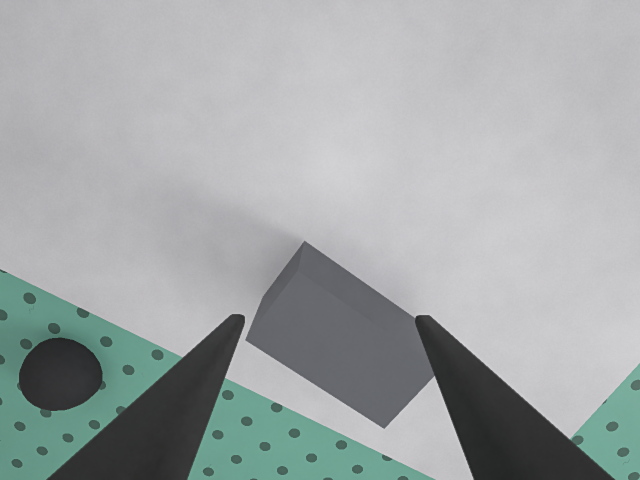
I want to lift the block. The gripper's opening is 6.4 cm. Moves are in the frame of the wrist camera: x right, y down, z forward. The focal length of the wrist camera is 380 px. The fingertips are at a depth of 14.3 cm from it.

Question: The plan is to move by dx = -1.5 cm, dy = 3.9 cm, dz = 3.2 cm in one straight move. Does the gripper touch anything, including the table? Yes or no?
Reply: Yes

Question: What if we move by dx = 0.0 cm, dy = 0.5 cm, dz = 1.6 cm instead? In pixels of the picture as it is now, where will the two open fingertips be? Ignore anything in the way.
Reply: (252, 323) and (405, 324)

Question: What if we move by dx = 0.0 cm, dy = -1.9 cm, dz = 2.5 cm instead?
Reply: (256, 264) and (401, 264)
